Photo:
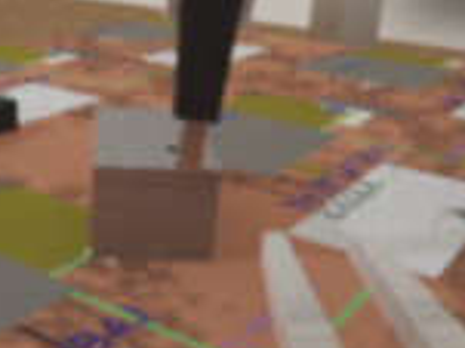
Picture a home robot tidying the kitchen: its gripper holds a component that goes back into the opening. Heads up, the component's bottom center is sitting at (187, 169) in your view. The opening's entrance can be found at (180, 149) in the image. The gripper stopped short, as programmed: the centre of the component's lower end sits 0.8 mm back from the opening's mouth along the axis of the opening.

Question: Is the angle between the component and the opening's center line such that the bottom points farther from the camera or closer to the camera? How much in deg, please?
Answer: Closer, 4°

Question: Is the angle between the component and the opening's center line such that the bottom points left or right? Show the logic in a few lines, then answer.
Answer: Bottom at (187, 169)
50 mm back along its center line: (208, 18)
If it were straight, that would be at (200, 18)
The difference has a component of 8.0 px right
At about 3.21 px/mm, that's 8.0 / 3.21 = 2.5 mm
Its back end leans asin(2.5 / 50) = 3° that way, so its bottom points left
Answer: Left

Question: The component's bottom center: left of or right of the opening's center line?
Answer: Right
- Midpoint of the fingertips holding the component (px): (205, 25)
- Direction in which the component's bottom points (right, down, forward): [-0.09, 0.95, 0.31]
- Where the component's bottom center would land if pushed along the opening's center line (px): (187, 172)
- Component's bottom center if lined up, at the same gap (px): (180, 147)
